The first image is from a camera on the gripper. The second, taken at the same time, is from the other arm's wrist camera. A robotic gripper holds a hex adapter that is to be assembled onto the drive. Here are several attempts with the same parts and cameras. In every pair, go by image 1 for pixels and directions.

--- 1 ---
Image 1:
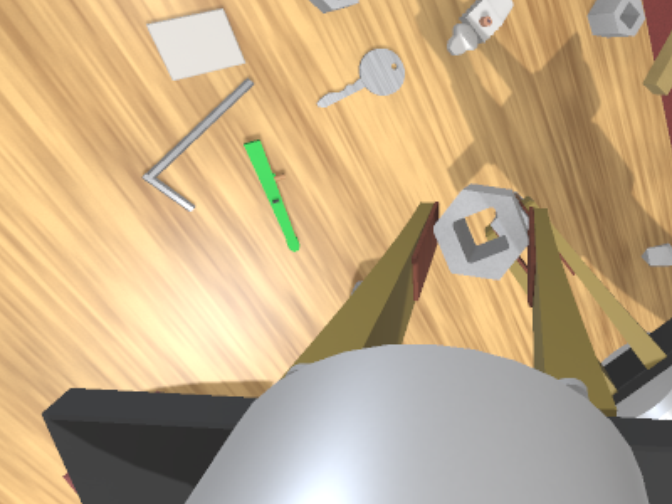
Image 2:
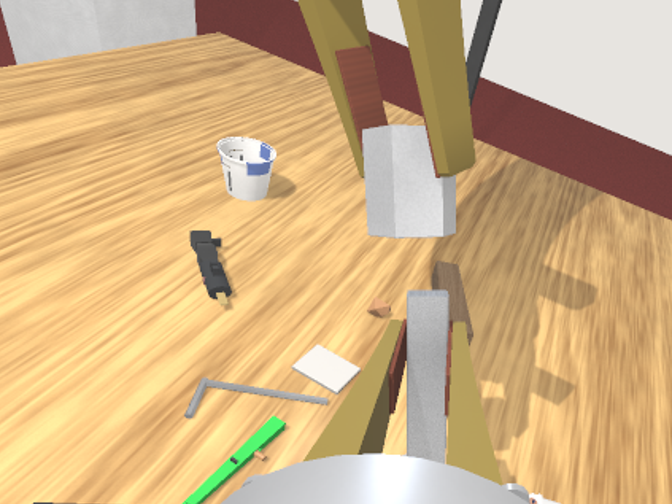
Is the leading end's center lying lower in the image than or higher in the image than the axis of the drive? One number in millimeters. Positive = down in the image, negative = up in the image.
-3.2

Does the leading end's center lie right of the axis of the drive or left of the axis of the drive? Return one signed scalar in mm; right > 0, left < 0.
-9.1

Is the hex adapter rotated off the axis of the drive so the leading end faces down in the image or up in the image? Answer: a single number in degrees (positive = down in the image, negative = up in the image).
-3

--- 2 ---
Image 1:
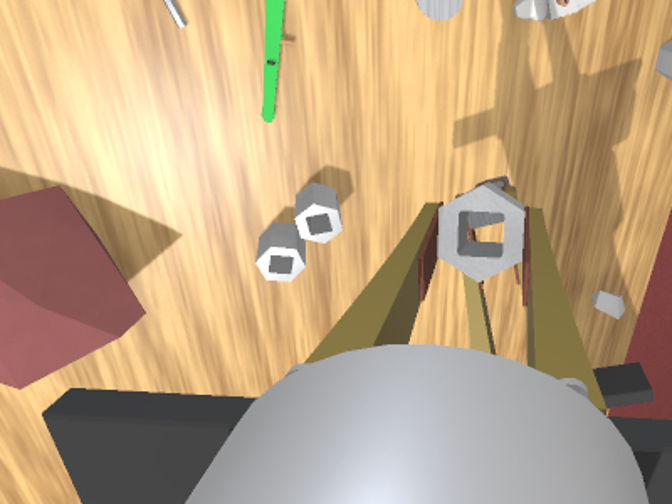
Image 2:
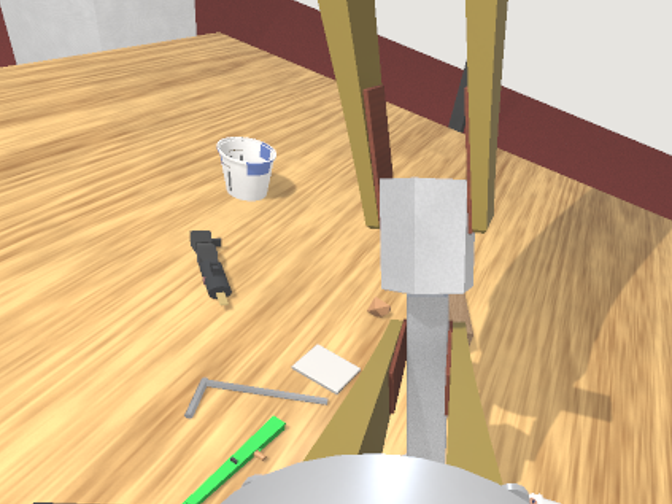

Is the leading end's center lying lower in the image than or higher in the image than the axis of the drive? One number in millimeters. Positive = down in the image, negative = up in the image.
5.0

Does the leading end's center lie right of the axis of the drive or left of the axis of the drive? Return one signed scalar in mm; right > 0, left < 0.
1.3

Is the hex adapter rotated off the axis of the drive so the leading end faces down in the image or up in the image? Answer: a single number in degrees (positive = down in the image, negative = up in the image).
0

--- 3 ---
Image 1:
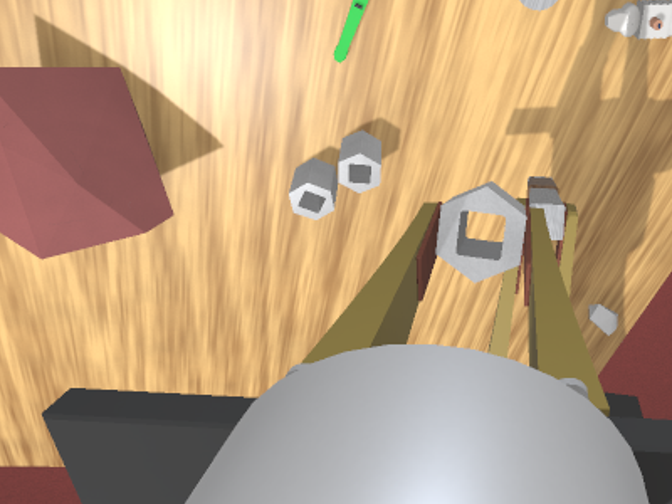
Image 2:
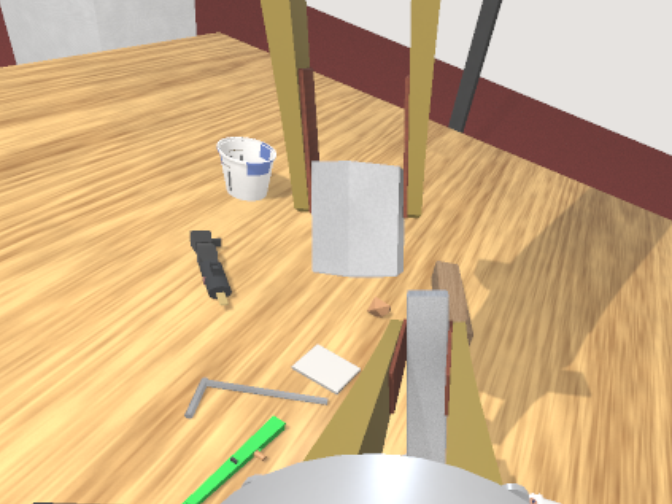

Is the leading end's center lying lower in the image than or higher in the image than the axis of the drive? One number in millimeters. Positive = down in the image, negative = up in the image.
-0.9

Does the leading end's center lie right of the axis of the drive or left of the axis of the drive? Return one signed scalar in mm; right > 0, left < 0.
-20.6

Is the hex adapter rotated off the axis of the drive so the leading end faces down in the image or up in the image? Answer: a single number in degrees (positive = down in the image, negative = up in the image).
1
